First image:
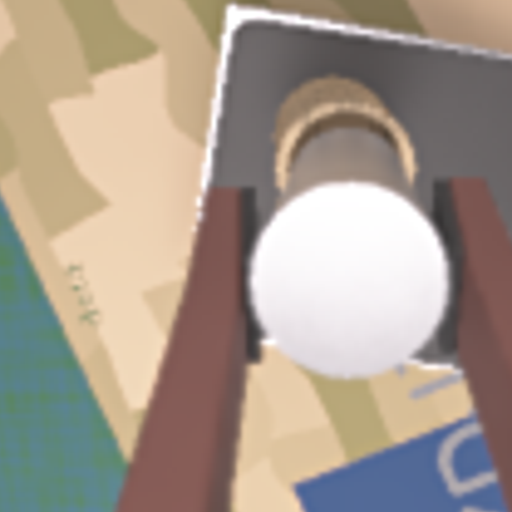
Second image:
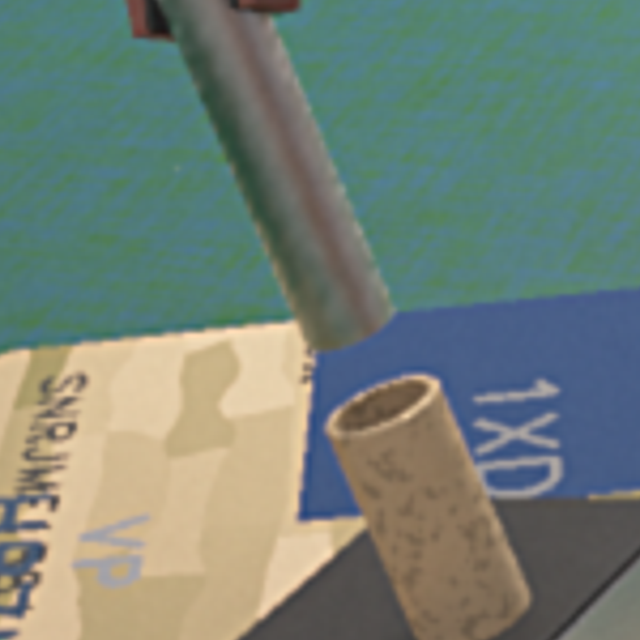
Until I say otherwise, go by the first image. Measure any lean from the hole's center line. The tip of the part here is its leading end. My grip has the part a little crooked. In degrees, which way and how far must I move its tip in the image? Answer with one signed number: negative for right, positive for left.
4°
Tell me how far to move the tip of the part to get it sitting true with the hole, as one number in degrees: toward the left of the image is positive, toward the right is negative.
4°
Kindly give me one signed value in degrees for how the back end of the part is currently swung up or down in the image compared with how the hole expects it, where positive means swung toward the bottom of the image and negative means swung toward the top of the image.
-3°
